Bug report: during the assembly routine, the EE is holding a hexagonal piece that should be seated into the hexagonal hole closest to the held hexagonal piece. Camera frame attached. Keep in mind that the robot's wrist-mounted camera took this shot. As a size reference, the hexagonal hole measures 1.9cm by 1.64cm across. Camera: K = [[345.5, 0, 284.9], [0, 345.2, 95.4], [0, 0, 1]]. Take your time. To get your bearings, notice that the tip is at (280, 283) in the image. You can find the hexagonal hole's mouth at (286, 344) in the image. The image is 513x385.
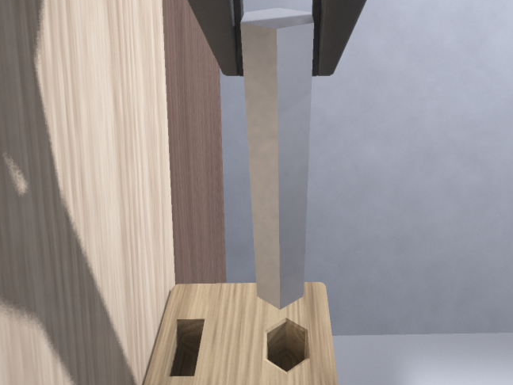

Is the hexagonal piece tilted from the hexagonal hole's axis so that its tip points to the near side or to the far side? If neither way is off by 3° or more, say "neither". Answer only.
neither
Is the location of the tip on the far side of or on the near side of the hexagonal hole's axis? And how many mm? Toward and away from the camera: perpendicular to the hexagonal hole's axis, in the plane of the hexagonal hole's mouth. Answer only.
0.6 mm to the far side
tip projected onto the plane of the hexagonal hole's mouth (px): (281, 342)
